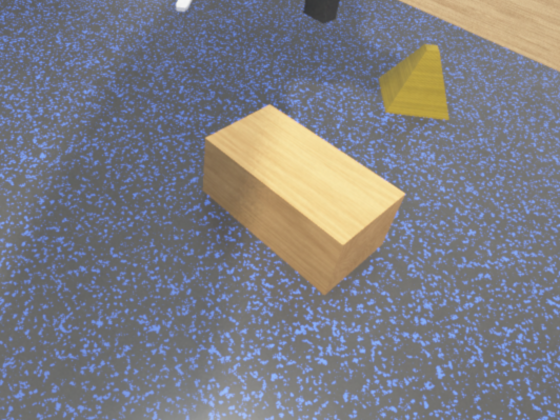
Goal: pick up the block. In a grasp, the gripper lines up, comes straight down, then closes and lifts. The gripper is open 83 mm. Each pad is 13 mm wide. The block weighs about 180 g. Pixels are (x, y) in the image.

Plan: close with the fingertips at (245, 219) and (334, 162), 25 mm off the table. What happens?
It's held firmly, and lifts cleanly.
